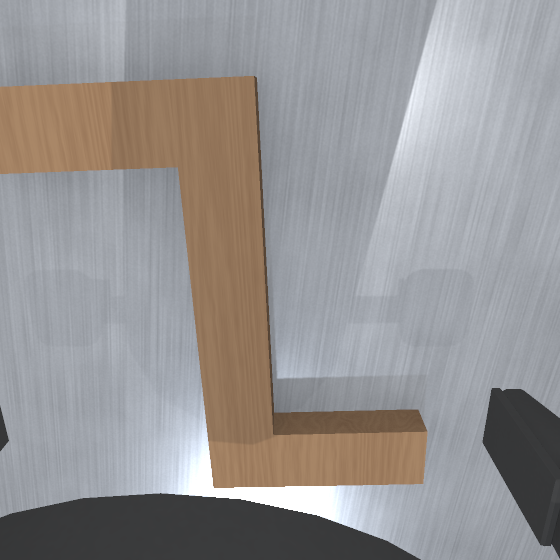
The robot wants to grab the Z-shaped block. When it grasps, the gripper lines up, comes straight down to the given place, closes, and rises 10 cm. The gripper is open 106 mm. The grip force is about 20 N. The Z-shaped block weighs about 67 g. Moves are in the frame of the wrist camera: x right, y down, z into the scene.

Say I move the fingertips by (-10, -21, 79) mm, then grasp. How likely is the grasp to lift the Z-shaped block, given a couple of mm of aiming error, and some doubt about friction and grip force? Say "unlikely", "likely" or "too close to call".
likely

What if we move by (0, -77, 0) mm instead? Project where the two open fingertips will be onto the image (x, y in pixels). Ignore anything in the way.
(3, 65) and (486, 60)
